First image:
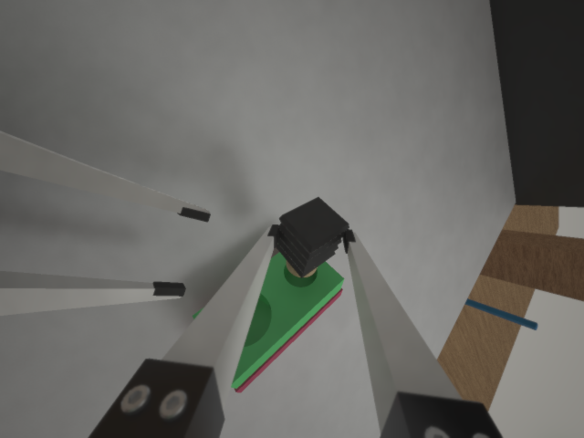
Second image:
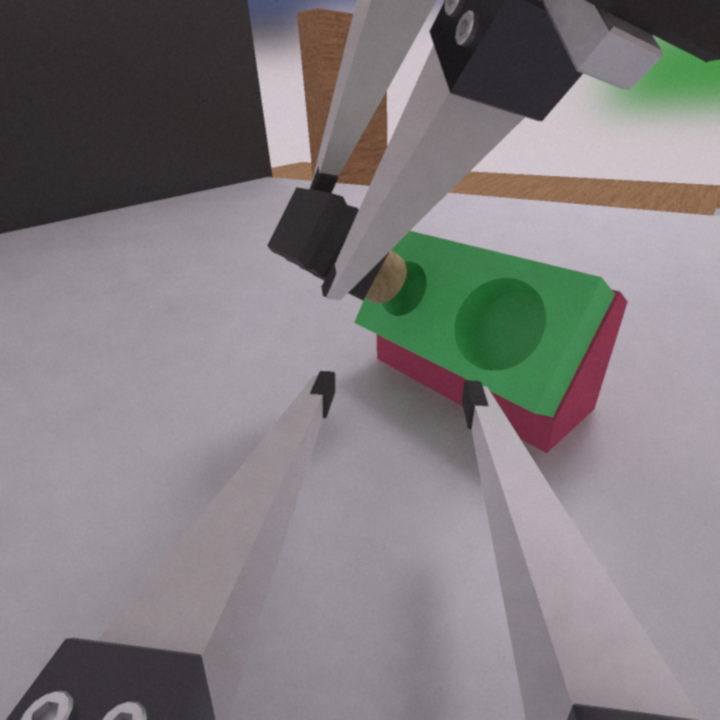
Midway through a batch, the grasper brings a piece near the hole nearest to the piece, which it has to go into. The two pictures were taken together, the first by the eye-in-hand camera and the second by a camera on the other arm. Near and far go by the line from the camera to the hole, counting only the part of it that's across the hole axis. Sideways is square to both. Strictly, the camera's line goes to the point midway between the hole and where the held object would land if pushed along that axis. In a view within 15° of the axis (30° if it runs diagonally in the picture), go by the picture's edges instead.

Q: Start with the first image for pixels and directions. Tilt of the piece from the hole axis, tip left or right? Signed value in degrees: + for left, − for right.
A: 9
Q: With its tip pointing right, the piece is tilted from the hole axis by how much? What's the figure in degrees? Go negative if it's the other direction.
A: -9
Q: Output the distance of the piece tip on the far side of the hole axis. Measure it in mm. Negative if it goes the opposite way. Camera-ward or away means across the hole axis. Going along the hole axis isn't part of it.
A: 0.2
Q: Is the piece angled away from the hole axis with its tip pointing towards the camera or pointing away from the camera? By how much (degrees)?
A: 0°
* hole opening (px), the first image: (300, 271)
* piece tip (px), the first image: (301, 263)
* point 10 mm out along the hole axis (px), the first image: (300, 264)
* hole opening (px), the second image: (402, 288)
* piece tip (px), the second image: (386, 280)
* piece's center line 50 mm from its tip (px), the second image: (301, 224)
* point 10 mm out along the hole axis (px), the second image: (389, 282)
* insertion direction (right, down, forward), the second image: [0.66, 0.17, 0.73]
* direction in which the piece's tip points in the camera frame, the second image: [0.69, 0.30, 0.66]
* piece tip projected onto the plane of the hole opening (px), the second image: (401, 287)
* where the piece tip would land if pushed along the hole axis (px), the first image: (301, 270)
